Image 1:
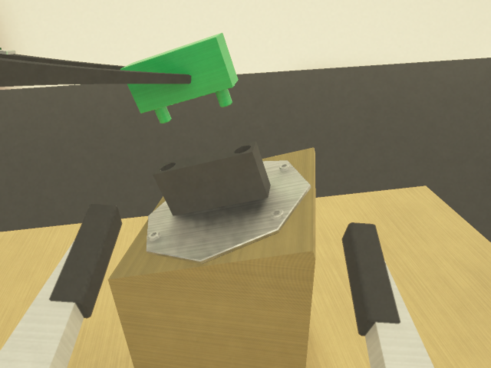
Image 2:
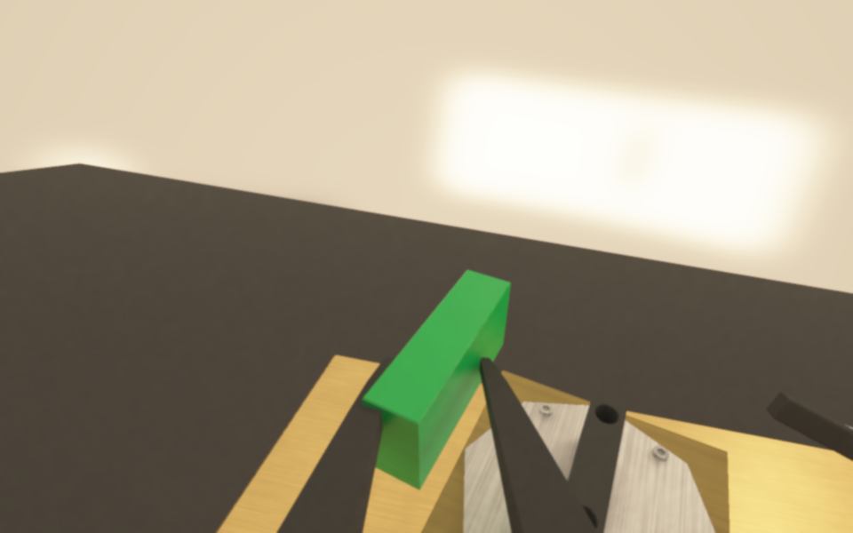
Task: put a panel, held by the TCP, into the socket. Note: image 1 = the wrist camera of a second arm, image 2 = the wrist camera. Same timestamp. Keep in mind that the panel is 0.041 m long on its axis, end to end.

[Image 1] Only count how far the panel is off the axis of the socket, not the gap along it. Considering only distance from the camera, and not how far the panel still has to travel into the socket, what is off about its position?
It is too far from the camera

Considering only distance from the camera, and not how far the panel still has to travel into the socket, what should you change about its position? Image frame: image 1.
Move it closer to the camera

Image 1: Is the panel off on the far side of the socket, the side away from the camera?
Yes
